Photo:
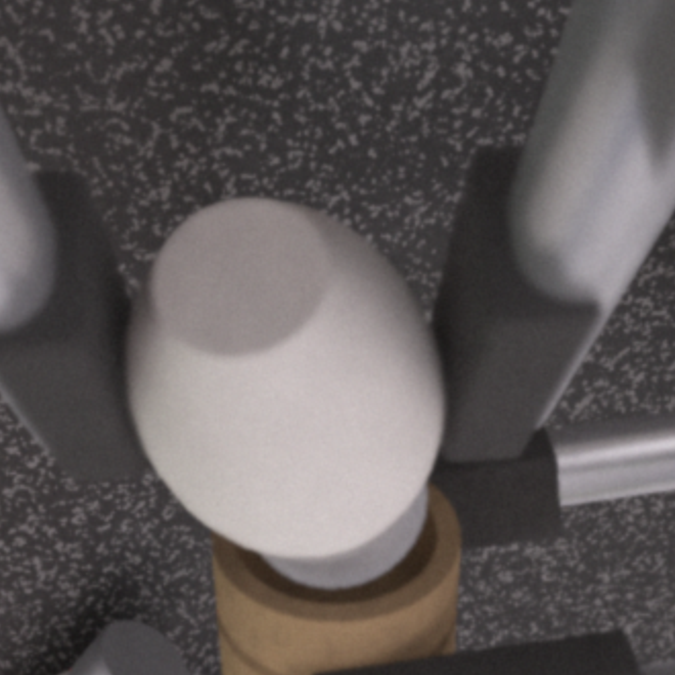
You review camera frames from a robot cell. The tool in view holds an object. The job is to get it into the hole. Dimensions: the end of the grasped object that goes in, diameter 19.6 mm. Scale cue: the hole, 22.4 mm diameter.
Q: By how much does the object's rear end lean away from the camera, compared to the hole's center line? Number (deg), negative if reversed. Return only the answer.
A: -32
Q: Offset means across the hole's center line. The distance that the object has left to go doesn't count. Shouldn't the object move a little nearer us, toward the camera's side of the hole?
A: No
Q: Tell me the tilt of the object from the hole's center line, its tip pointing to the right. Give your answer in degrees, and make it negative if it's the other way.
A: +7
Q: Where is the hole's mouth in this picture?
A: (334, 530)
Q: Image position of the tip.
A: (334, 497)
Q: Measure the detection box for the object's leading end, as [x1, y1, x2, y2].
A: [248, 415, 423, 585]
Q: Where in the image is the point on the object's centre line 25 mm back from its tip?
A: (297, 410)
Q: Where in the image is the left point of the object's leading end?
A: (248, 501)
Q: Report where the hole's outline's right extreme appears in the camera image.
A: (437, 530)
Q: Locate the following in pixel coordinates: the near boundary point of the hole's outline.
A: (335, 604)
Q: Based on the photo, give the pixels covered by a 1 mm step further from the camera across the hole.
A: 6.1
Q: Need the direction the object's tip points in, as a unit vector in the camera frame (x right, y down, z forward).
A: [0.18, 0.45, 0.88]
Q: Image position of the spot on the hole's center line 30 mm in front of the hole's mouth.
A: (331, 295)
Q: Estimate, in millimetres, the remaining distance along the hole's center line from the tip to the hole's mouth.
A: 6 mm
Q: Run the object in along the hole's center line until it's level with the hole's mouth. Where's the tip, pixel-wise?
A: (335, 542)
